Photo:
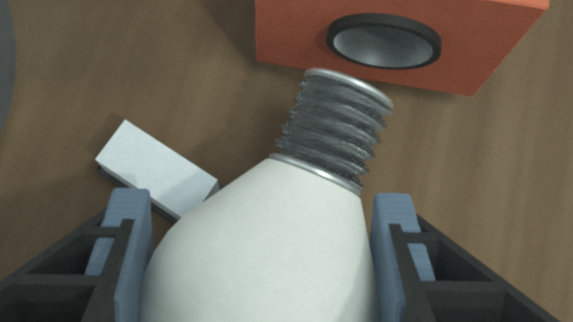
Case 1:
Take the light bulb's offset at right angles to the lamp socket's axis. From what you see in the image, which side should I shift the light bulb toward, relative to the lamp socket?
The right
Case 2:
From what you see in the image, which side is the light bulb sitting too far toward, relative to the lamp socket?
The left
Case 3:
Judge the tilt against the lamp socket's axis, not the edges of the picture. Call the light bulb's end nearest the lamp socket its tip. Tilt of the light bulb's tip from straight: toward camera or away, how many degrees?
Toward, 6°
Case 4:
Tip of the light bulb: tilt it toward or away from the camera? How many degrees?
Away, 6°
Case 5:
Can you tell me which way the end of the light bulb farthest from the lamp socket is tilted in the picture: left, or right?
Left
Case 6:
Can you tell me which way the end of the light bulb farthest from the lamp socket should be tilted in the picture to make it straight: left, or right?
Right
